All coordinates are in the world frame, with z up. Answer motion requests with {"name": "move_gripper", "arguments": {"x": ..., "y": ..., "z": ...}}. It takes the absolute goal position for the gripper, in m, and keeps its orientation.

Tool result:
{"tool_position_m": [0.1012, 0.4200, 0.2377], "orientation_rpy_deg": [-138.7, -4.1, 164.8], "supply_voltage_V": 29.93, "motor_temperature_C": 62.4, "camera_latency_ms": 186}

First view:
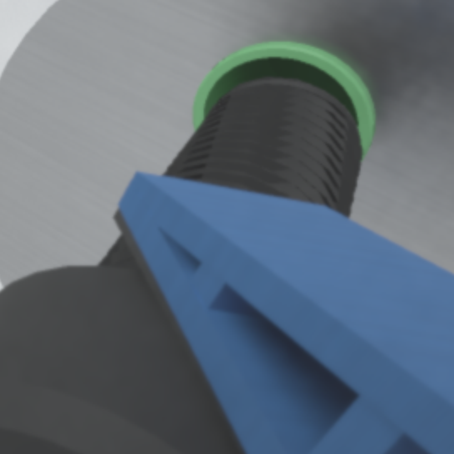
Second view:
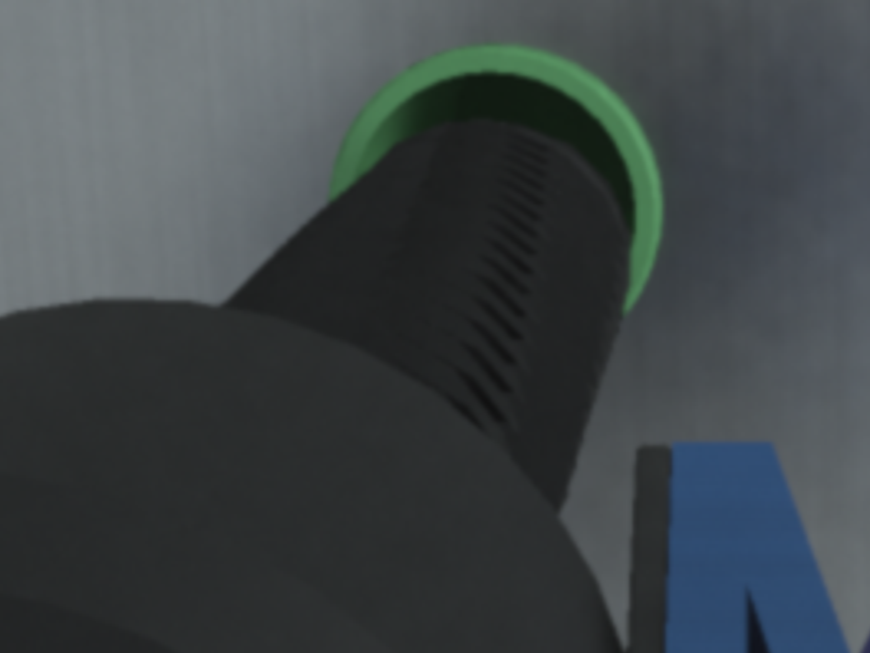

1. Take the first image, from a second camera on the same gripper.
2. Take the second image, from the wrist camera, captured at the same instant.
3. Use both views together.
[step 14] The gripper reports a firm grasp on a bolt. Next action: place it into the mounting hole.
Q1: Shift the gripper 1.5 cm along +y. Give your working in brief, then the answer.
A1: Now at [0.1012, 0.4200, 0.2377]
Move by [0.0000, 0.0150, 0.0000]
x: 0.1012 + 0.0000 = 0.1012
y: 0.4200 + 0.0150 = 0.4350
z: 0.2377 + 0.0000 = 0.2377
=> {"name": "move_gripper", "arguments": {"x": 0.1012, "y": 0.4350, "z": 0.2377}}
